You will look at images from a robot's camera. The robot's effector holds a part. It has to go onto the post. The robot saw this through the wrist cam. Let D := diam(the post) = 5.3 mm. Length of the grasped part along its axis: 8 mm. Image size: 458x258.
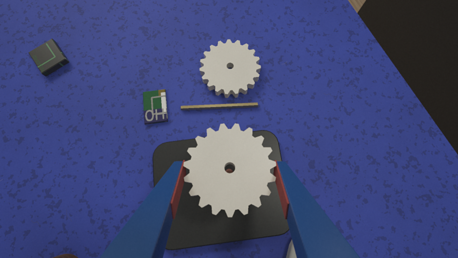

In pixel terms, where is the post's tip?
(229, 172)
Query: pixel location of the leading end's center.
(229, 169)
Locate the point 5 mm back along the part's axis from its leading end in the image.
(229, 168)
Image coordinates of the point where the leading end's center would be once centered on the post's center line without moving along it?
(229, 170)
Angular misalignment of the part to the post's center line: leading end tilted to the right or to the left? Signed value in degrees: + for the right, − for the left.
0
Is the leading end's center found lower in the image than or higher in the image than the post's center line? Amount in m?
0.0006 m higher
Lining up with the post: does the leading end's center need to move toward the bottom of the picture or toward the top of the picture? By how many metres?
0.0006 m down
